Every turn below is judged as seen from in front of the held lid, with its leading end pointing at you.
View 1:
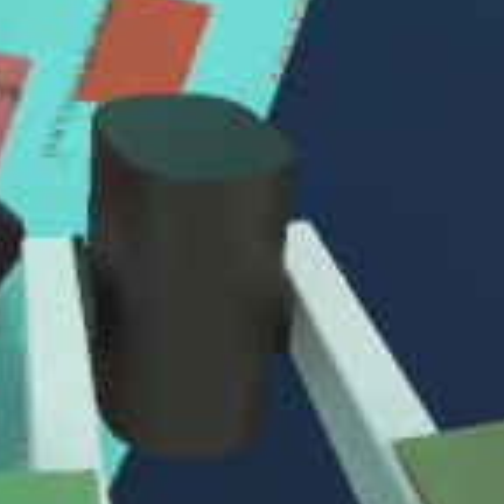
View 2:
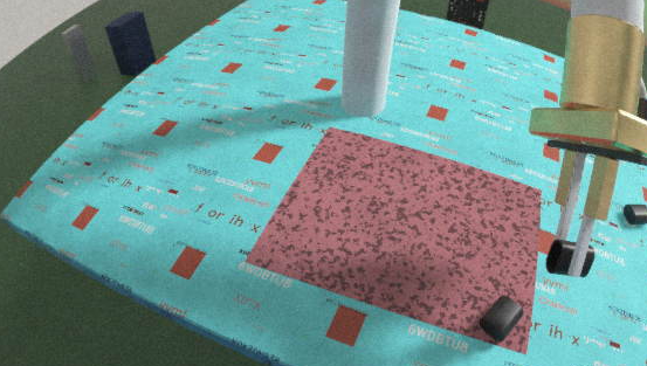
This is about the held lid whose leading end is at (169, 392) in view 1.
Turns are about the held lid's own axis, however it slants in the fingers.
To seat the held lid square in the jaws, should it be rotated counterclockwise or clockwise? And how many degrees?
Counterclockwise, 10 degrees
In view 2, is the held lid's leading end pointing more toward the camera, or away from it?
Toward
